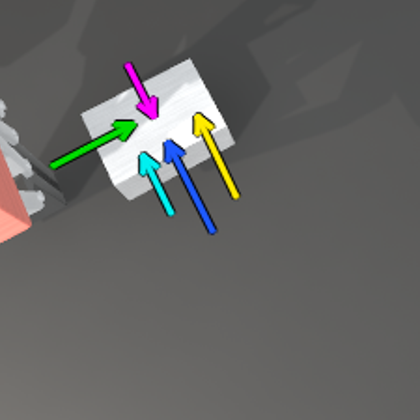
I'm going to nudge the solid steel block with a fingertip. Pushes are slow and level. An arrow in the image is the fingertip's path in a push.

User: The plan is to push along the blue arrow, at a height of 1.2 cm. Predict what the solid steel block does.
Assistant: It slides along with almost no turn.
